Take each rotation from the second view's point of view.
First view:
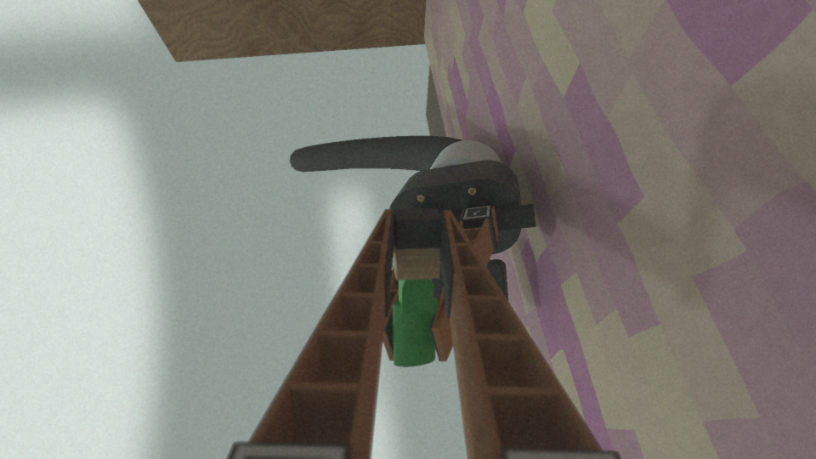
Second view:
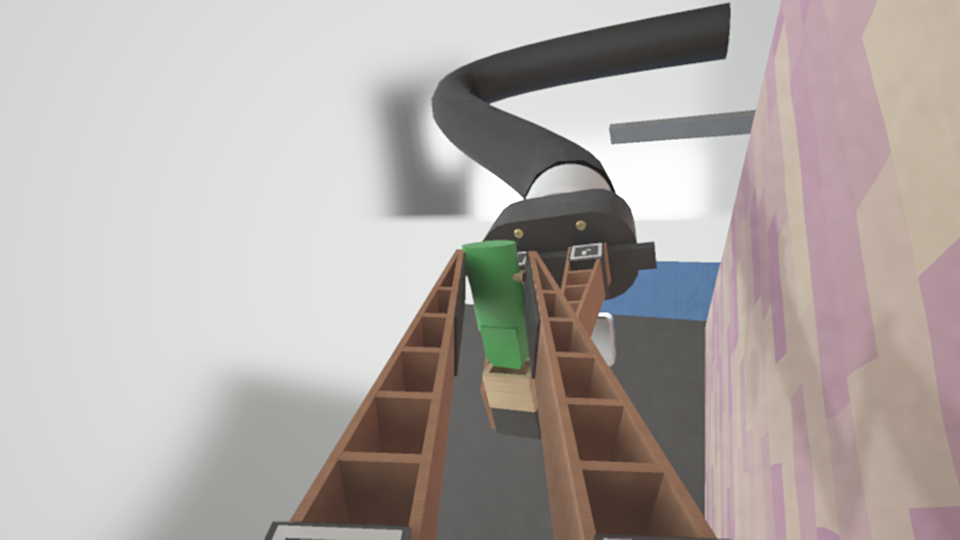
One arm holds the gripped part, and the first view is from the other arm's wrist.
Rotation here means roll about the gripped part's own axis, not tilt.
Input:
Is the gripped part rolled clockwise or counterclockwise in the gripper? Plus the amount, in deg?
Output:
28 degrees clockwise
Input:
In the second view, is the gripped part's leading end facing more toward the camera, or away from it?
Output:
Away
